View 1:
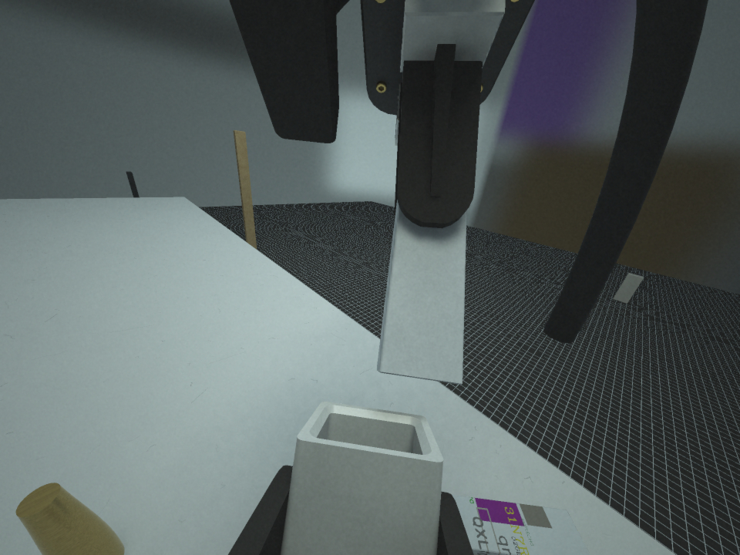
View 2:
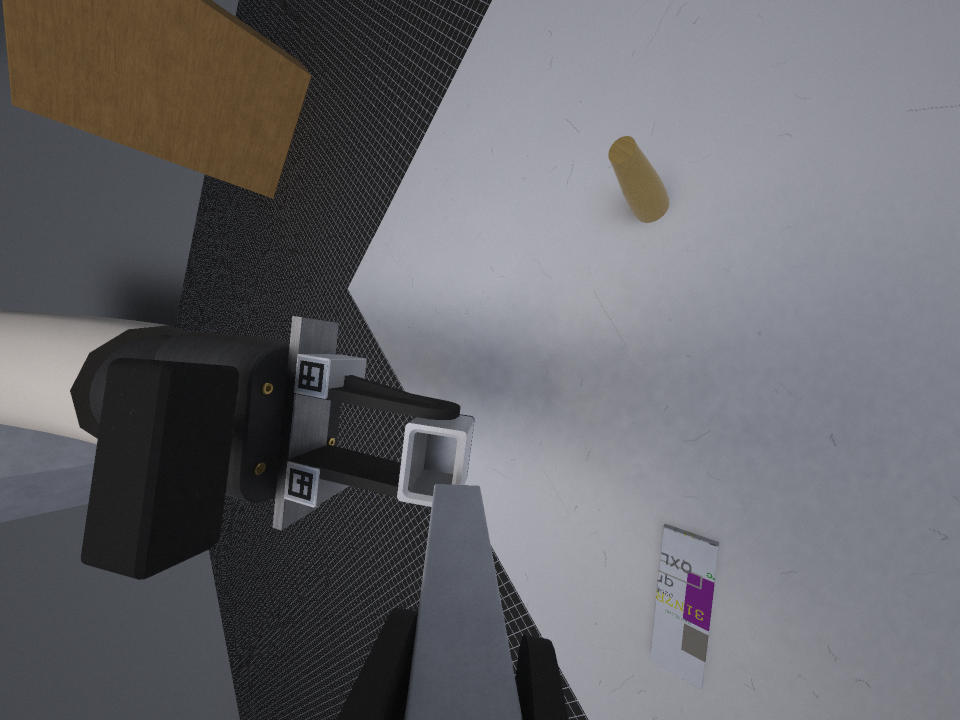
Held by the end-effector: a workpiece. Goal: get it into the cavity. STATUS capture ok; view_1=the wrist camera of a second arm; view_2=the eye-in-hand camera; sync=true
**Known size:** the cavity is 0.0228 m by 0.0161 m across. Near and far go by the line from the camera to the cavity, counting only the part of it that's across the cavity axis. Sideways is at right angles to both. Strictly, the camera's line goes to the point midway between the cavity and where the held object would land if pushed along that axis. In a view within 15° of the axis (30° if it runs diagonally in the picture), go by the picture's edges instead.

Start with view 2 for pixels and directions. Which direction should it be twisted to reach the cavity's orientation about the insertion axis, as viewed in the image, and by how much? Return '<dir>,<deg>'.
clockwise,3.1
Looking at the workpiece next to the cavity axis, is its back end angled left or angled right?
right
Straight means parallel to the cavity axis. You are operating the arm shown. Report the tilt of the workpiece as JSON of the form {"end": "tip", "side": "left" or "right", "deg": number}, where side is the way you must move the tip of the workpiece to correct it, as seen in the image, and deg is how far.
{"end": "tip", "side": "right", "deg": 9.7}
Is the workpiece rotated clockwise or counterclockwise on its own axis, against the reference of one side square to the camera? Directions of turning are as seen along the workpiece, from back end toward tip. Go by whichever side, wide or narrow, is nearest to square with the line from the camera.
clockwise
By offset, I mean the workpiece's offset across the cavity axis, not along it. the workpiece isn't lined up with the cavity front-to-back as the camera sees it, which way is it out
back, away from the camera
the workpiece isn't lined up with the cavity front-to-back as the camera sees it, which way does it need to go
forward, toward the camera
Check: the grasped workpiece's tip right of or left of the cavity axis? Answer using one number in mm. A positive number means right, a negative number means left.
+15
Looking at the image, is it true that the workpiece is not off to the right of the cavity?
No
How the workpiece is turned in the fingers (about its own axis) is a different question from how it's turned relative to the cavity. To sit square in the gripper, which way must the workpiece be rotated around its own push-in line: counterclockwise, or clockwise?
It must be rotated clockwise, by 3.1 degrees.
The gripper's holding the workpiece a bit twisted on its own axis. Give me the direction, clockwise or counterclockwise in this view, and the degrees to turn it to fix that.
Clockwise, 3.1°
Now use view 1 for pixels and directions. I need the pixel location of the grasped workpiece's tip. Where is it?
[415, 376]
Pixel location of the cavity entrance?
[370, 425]
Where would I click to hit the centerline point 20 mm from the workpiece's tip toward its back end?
[420, 308]
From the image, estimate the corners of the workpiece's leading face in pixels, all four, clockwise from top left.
[376, 370], [445, 380], [463, 385], [379, 372]
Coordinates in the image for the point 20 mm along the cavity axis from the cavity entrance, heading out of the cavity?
[380, 340]
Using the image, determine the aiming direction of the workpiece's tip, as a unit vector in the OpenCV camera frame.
[-0.14, 0.95, -0.29]
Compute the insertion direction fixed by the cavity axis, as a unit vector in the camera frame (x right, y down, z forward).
[-0.12, 0.99, -0.13]
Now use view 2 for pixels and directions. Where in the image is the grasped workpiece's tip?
[455, 516]
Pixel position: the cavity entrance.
[431, 466]
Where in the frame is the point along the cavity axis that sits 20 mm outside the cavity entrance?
[415, 490]
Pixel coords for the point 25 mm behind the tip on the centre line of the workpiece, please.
[455, 570]
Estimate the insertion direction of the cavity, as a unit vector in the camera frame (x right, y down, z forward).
[0.10, -0.05, 0.99]
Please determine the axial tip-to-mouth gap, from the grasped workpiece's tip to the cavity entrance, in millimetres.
10
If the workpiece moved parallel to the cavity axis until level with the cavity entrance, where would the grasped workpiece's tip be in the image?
[459, 502]
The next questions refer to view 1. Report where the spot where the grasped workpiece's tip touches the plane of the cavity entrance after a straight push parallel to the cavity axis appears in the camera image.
[412, 413]
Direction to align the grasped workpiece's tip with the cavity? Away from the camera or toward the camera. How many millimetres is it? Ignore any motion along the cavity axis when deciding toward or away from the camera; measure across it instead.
13 mm toward
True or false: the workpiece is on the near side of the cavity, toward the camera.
False
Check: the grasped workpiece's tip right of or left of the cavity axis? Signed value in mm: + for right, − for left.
+10
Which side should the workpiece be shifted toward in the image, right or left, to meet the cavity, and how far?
Left, 10 mm
